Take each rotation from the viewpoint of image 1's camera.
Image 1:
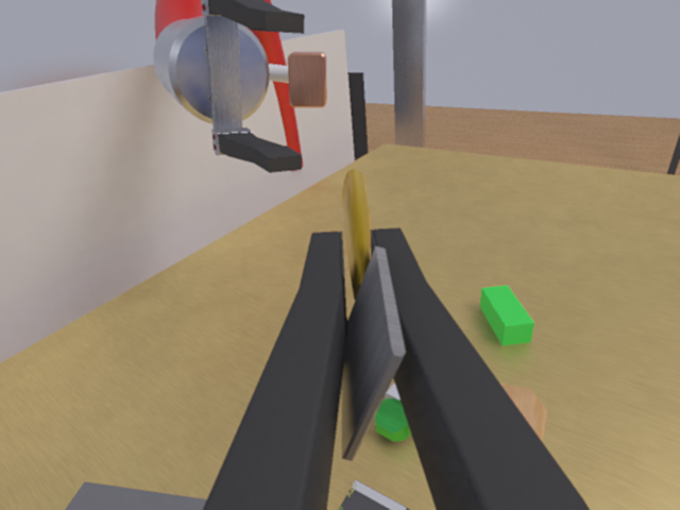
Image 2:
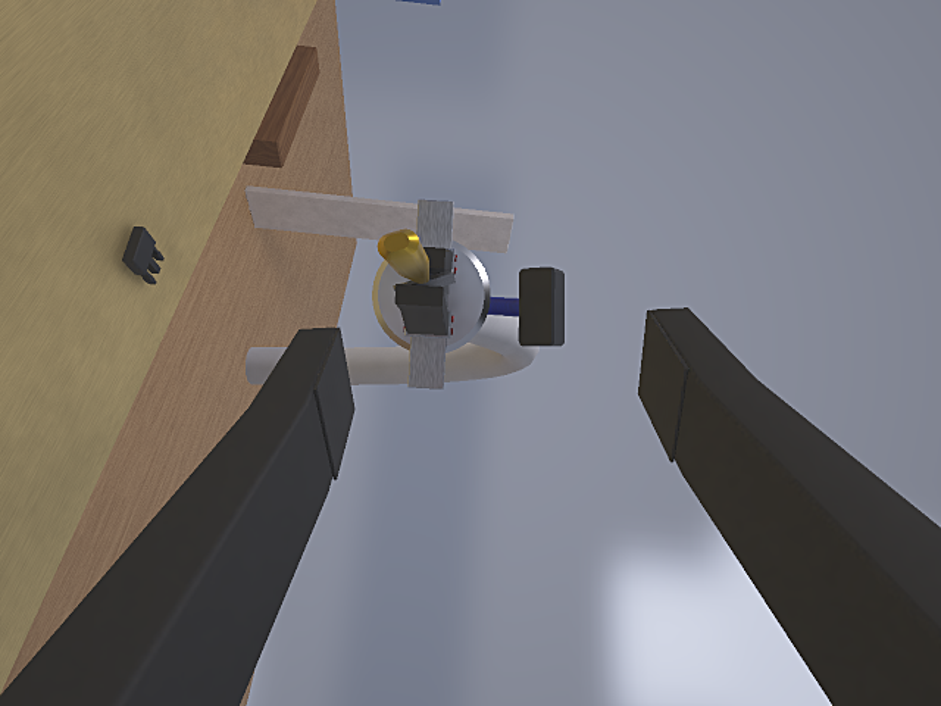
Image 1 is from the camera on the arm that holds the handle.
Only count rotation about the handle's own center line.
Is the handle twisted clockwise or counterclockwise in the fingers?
clockwise
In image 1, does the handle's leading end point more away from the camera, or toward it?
away
